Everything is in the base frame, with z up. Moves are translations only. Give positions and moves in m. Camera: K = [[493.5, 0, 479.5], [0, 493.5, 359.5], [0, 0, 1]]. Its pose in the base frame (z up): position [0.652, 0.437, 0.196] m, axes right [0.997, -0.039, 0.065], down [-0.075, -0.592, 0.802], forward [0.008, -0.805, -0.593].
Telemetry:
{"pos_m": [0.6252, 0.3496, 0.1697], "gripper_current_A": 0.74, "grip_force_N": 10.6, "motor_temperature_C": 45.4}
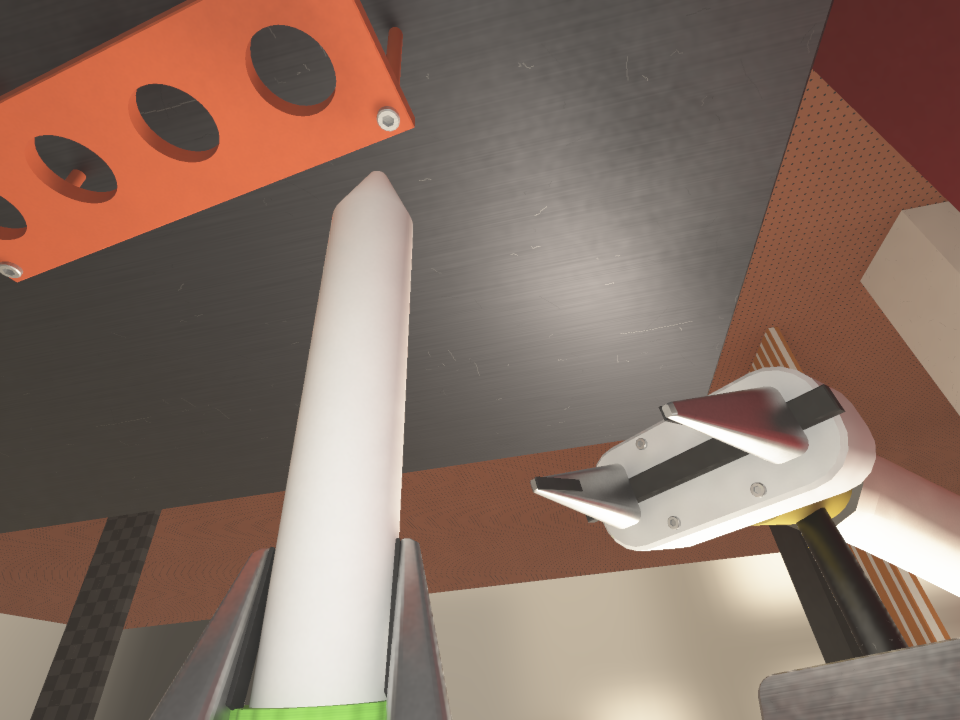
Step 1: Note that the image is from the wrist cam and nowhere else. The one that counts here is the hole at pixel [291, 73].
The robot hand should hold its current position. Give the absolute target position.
[0.6252, 0.3496, 0.1697]
